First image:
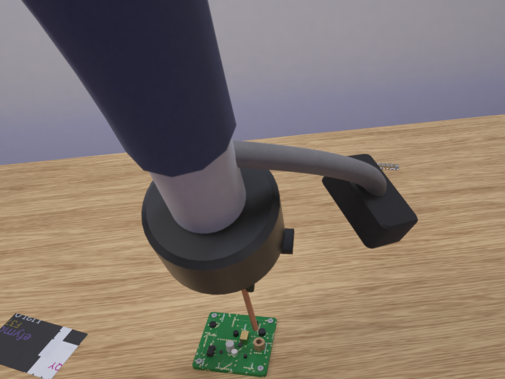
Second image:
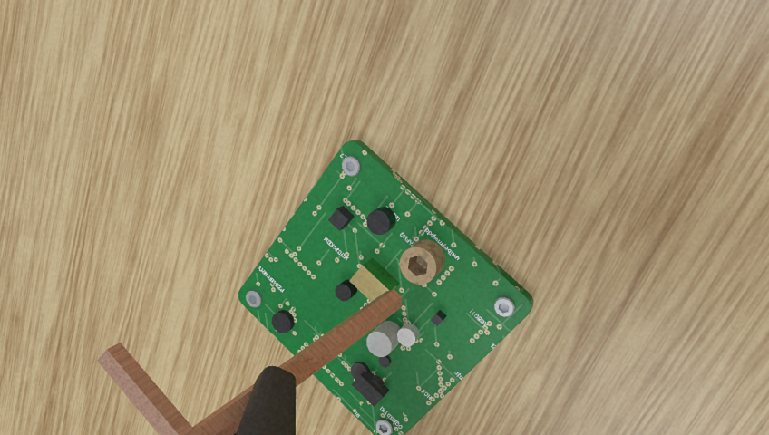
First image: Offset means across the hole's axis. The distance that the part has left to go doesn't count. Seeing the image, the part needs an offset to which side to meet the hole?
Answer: The right
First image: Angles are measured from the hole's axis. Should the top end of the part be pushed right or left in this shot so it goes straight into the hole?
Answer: Right.
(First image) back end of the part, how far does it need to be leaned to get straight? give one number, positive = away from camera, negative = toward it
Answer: -7.5°
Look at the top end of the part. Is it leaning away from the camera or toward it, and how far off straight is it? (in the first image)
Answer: Away from the camera, 7.5 degrees
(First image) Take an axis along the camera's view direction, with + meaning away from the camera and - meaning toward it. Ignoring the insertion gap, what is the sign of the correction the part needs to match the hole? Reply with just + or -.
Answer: +
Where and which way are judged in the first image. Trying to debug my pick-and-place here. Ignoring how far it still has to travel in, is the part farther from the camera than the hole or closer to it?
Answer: Closer
